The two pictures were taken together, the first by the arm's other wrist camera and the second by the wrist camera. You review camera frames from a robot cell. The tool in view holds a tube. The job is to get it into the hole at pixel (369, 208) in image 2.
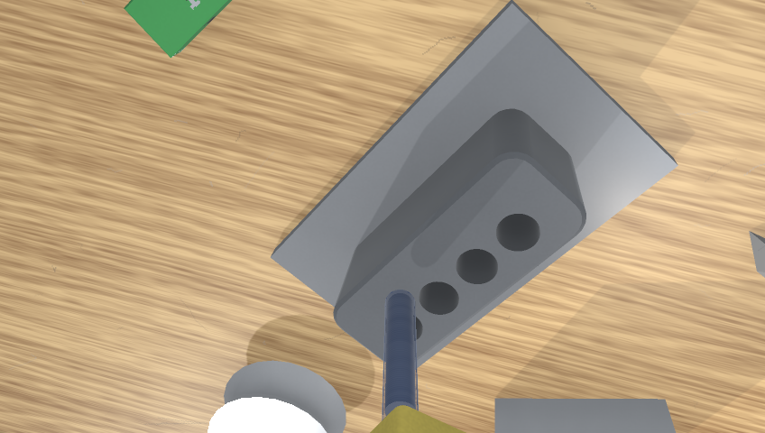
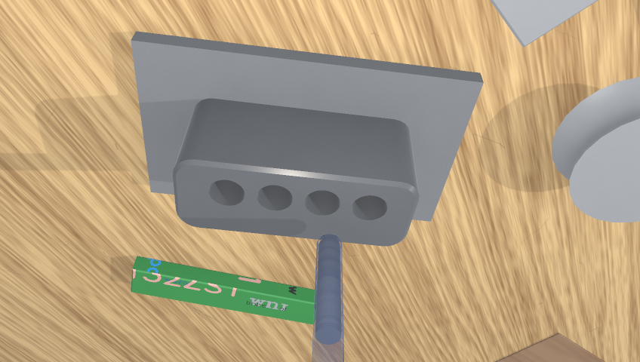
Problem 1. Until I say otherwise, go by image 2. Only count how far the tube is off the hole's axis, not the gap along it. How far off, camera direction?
8.1 mm too far from the camera.
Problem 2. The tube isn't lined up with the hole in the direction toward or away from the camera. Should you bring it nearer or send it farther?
Nearer
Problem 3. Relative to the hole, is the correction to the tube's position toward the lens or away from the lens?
Toward the lens
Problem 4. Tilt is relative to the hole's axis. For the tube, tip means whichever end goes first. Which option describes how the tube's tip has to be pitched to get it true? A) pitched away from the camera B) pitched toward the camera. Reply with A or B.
B
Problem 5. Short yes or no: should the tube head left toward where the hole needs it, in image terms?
No
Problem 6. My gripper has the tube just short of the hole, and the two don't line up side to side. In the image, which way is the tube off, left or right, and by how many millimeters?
Left, 12.8 mm
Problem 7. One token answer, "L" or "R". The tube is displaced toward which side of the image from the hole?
L
